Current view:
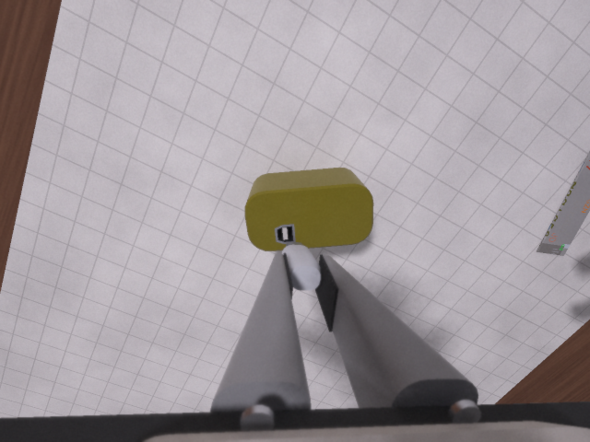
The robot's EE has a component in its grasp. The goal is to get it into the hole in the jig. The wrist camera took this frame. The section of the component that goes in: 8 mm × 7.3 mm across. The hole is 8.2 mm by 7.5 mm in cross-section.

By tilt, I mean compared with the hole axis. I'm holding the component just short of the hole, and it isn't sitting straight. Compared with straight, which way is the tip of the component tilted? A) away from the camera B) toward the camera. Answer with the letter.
A
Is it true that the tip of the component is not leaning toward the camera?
Yes
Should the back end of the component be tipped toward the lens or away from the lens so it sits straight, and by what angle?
Away from the lens, 14°
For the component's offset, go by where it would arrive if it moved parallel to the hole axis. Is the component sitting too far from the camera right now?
Yes
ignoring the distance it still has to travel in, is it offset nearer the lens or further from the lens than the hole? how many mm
further from the lens, 6.2 mm
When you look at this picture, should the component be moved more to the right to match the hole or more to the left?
left
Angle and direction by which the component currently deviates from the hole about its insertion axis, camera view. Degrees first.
10° clockwise
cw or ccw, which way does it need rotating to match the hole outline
ccw
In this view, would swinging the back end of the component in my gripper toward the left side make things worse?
No
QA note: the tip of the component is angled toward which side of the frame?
Left
